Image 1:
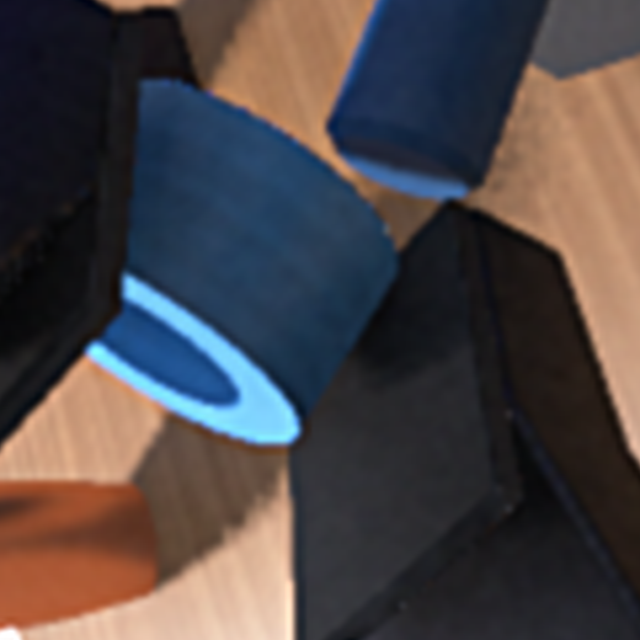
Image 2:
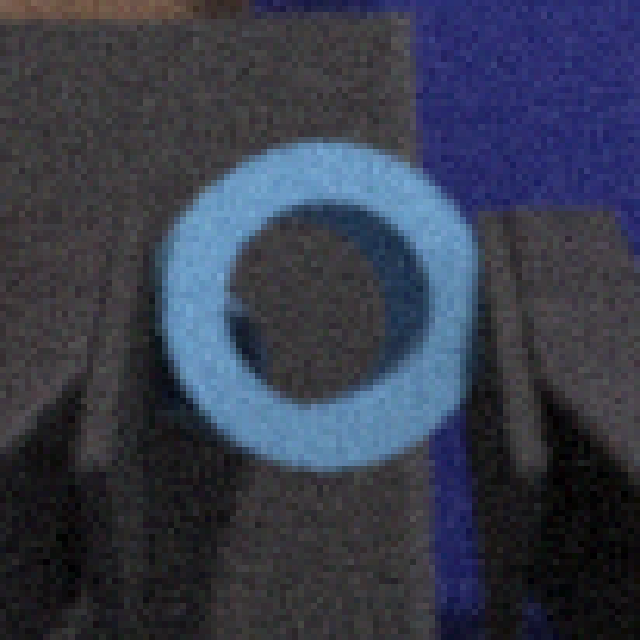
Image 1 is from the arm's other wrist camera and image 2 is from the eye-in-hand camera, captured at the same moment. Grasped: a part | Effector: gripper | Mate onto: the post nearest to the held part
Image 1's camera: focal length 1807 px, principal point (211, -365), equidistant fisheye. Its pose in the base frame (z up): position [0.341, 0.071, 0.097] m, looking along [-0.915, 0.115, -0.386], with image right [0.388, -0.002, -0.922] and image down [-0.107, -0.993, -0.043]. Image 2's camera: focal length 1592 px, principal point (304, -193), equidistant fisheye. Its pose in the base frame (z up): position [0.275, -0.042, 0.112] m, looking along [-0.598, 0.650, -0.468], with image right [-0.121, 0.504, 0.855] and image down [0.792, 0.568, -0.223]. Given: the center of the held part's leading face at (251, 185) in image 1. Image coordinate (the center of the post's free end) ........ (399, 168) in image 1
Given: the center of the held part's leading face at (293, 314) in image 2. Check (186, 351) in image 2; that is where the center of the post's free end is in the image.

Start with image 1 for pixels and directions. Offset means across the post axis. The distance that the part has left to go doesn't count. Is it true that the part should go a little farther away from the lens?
Yes

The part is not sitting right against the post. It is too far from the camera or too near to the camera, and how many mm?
Too near to the camera, by 0.7 mm.

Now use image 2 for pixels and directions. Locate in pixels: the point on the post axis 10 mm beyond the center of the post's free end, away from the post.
(175, 341)

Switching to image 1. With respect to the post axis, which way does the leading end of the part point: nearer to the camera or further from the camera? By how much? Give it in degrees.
6.4° further

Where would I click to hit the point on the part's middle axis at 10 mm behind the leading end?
(165, 312)

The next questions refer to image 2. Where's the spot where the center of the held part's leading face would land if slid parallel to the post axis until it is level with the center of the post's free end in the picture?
(293, 319)

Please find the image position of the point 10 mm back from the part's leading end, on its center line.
(321, 306)

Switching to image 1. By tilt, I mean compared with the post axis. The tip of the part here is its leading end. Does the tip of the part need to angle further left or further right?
Further left

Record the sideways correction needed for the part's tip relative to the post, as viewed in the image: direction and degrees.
Left, 9.7°

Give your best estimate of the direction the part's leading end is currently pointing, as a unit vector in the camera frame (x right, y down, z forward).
[0.52, -0.64, 0.56]

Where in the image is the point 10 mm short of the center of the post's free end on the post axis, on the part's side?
(343, 311)

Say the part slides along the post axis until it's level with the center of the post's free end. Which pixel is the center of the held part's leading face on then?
(279, 118)

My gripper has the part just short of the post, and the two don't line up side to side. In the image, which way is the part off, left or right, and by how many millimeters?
Left, 8.2 mm

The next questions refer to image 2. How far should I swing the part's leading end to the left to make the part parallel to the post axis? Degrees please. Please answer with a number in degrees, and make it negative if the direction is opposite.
-11.4

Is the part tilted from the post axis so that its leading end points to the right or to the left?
left

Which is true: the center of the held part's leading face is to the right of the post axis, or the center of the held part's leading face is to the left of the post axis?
right

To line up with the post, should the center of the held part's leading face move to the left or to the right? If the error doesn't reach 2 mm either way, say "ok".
left

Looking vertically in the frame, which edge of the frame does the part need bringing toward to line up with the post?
The bottom edge
